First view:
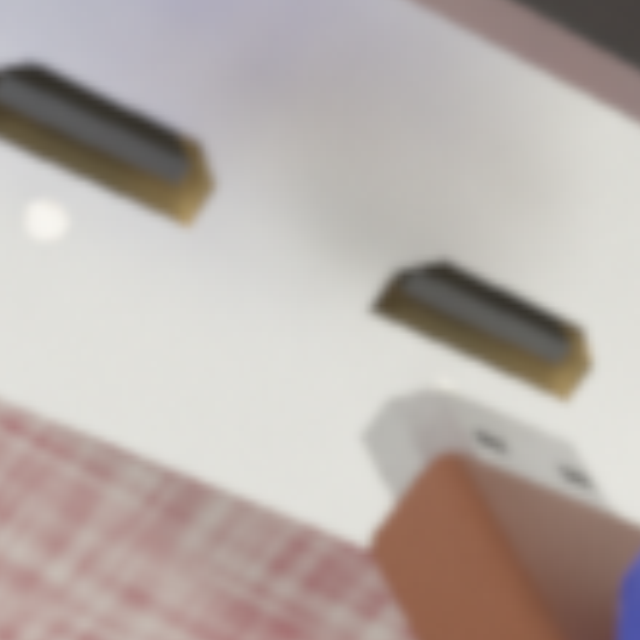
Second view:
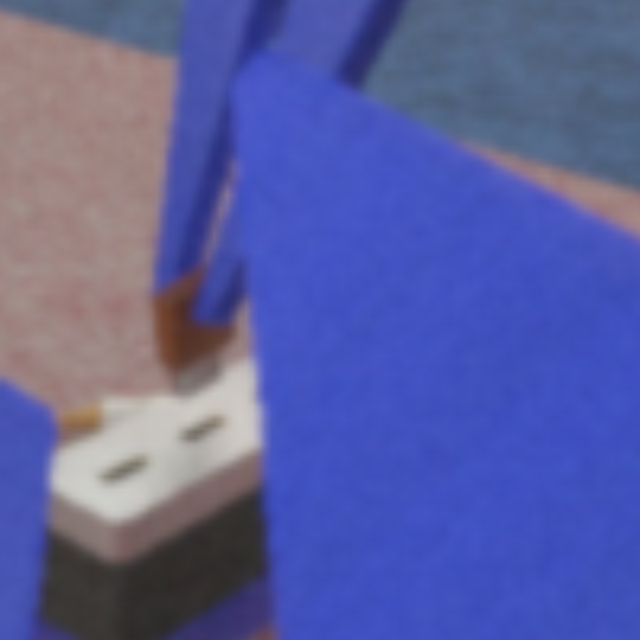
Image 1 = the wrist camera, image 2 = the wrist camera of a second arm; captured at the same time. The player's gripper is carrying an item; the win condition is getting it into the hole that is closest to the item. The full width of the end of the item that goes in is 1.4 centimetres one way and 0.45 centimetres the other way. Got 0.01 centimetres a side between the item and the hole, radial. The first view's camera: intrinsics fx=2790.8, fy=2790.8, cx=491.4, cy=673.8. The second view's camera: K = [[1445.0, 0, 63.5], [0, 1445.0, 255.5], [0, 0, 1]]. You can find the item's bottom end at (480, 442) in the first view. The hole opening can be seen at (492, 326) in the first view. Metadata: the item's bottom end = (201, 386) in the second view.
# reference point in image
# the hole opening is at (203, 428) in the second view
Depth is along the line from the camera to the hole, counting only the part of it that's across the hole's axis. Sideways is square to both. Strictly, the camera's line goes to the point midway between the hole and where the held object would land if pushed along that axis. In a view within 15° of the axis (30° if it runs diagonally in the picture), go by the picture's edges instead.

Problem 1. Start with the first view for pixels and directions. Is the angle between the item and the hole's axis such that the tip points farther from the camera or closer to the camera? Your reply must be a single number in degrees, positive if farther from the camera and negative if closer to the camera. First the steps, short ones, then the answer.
If it were straight, the item would be seen about 37° from end-on
It's seen about 44° from end-on
Its tail end leans 44 - 37 = 7° farther from the camera, so its tip points closer to the camera
=> -7
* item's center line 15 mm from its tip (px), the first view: (585, 623)
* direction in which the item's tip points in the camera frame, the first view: [-0.35, -0.66, 0.67]
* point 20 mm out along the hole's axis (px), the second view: (204, 350)
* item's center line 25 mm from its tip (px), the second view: (191, 290)
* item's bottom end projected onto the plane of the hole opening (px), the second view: (200, 421)
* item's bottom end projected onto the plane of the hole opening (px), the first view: (437, 350)
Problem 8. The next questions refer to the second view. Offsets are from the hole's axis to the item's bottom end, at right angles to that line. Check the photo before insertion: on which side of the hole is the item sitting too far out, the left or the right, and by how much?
The left, 0.7 mm
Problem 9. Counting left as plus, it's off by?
0.7 mm
